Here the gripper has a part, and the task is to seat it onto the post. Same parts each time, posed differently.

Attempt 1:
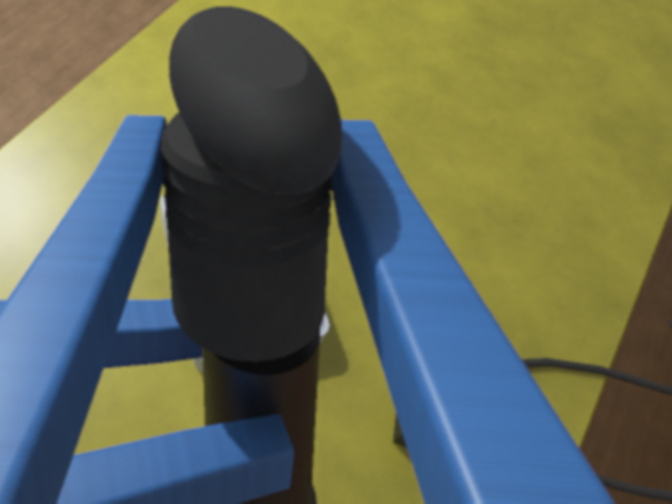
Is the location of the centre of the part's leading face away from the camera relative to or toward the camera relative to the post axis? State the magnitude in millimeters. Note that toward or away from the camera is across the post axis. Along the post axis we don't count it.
0 mm

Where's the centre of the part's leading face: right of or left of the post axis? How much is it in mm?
left, 3 mm
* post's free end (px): (260, 325)
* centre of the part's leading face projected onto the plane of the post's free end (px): (247, 324)

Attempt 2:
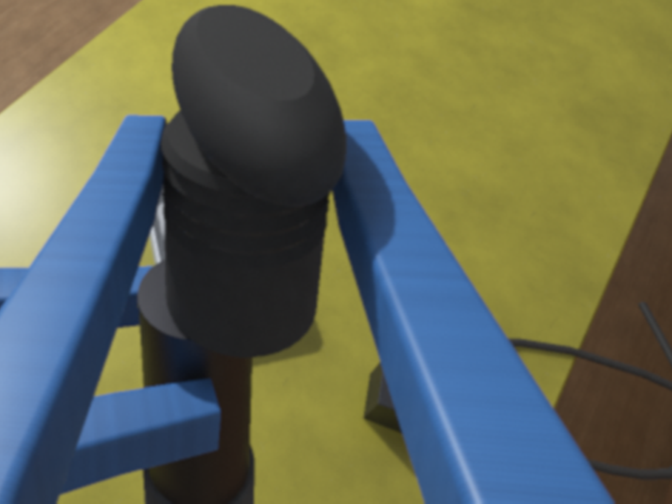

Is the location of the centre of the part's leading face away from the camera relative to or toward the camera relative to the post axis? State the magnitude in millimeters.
toward, 1 mm

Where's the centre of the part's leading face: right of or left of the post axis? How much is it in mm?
right, 9 mm
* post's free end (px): (195, 292)
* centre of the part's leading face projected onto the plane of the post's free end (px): (240, 297)

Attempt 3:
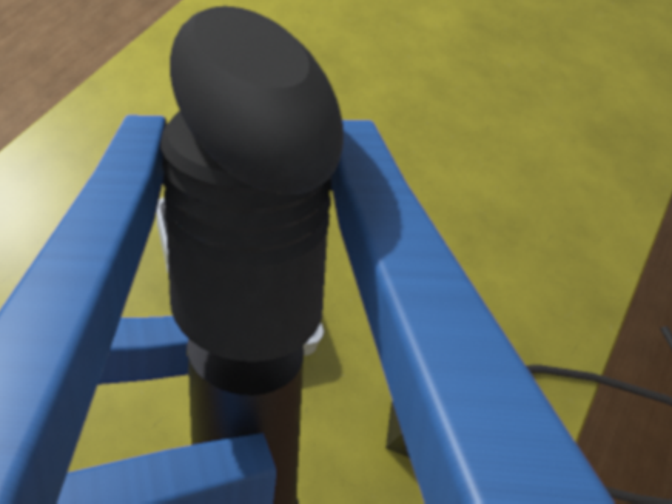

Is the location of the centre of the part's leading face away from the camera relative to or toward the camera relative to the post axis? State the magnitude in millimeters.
0 mm

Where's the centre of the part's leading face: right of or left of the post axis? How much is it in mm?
0 mm
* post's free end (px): (245, 345)
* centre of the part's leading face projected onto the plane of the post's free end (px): (245, 345)

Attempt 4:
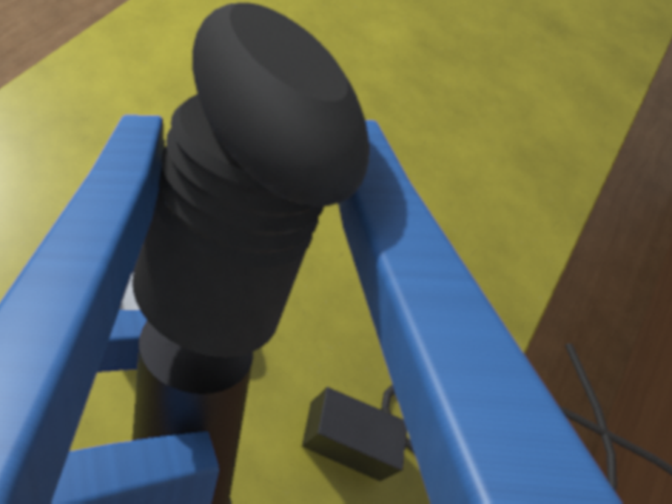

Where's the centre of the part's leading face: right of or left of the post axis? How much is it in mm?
right, 1 mm
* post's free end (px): (196, 344)
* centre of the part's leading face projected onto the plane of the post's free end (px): (199, 344)
